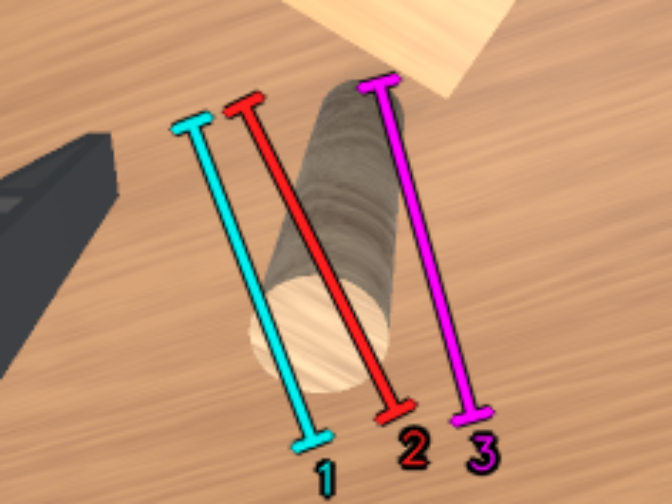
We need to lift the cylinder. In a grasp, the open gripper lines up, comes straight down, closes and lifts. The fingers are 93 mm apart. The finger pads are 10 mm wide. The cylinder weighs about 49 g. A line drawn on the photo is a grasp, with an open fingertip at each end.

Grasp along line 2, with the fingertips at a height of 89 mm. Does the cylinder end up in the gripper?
Yes.
